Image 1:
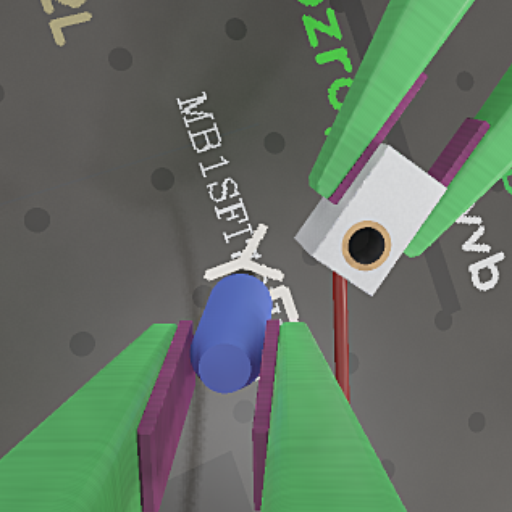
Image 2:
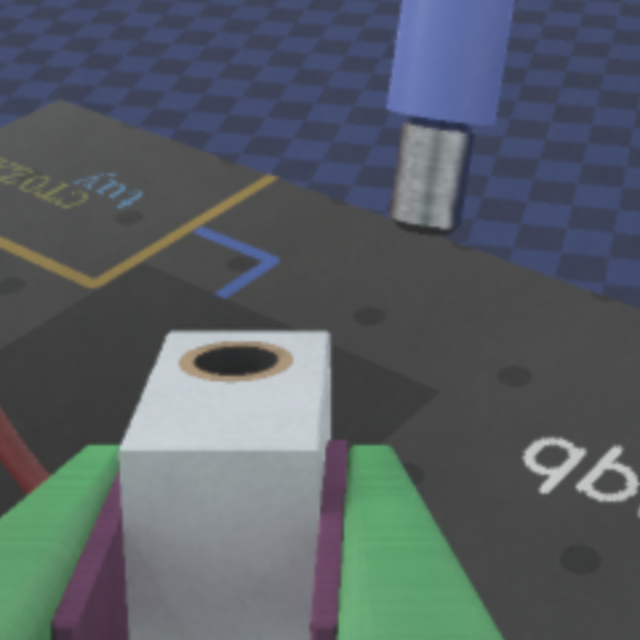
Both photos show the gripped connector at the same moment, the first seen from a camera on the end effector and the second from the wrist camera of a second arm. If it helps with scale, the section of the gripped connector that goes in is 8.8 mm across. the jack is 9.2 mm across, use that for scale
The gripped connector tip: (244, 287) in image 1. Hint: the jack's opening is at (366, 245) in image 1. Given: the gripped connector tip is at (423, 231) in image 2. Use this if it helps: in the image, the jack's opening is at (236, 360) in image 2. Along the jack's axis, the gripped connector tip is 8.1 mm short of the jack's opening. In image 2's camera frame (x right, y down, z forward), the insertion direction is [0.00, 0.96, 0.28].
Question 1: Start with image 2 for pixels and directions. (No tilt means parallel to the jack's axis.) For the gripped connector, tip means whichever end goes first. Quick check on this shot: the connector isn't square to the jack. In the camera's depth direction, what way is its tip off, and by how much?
Toward the camera, 7°

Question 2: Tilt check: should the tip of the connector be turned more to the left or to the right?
right

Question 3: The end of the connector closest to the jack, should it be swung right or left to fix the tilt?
It should be swung right.

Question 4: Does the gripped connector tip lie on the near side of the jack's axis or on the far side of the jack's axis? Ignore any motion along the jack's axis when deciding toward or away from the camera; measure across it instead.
Far side
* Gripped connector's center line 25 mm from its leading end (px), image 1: (236, 320)
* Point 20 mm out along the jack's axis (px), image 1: (391, 263)
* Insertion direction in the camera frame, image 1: [-0.22, -0.15, 0.96]
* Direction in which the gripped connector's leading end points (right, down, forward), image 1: [-0.04, -0.17, 0.99]
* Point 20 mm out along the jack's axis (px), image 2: (230, 178)
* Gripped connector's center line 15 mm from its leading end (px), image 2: (441, 108)
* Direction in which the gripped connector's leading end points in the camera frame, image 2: [-0.14, 0.98, 0.16]
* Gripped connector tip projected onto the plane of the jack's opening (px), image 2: (422, 294)
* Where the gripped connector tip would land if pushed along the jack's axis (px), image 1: (240, 278)

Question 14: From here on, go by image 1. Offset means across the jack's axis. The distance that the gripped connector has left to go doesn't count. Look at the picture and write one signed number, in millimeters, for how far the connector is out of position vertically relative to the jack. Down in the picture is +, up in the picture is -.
+6.4 mm

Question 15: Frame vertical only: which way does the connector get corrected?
Toward the top
